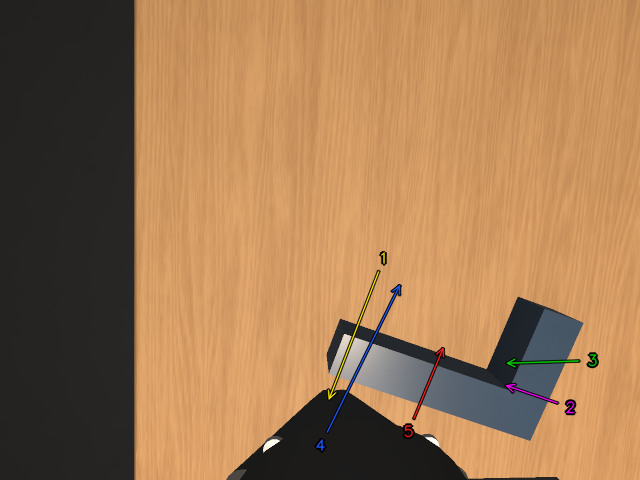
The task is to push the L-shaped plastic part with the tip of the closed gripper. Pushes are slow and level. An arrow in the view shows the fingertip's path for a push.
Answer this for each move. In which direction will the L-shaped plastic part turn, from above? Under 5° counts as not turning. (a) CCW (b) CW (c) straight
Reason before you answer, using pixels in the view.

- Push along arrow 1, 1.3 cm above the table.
Center of mass: [460, 369]
Path: [378, 271] to [329, 398]
Looking along the push, its line passes 7.1 cm right of the center of mass.
Pushing on the right turns it counterclockwise.
Answer: a
